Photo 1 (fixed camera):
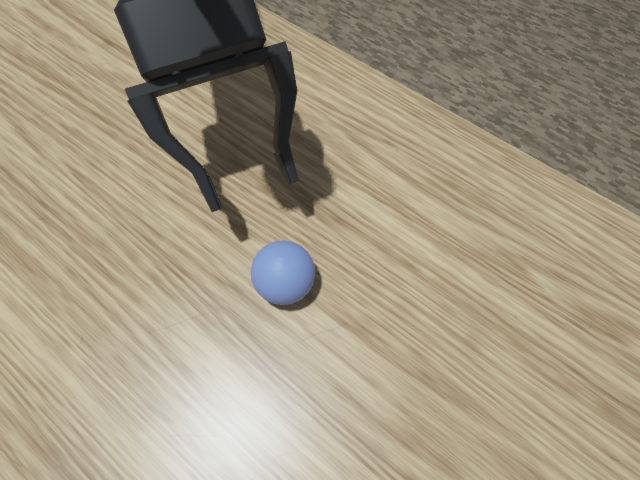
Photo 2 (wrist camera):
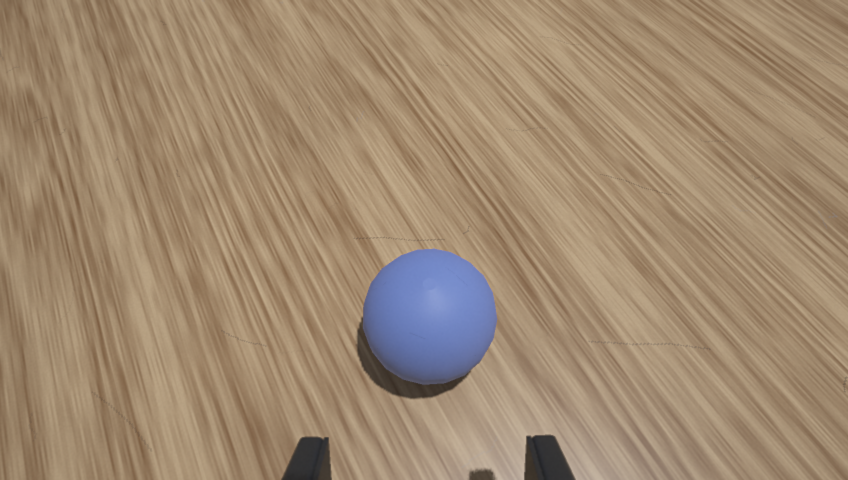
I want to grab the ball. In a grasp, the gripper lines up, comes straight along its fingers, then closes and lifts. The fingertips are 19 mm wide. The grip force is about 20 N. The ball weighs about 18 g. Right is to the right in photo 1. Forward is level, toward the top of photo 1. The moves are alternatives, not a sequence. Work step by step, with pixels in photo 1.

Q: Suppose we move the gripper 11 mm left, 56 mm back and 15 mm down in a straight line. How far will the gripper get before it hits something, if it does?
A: Path of the gripper's tip: [254, 194] to [232, 291]
Height above the table: 39 mm to 24 mm
After 37 mm, a finger hits the ball at [274, 241].
Answer: About 37 mm

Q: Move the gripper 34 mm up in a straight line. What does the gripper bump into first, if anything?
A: Path of the gripper's tip: [254, 194] to [245, 161]
Height above the table: 39 mm to 72 mm
Nothing is in the way.
Answer: Nothing
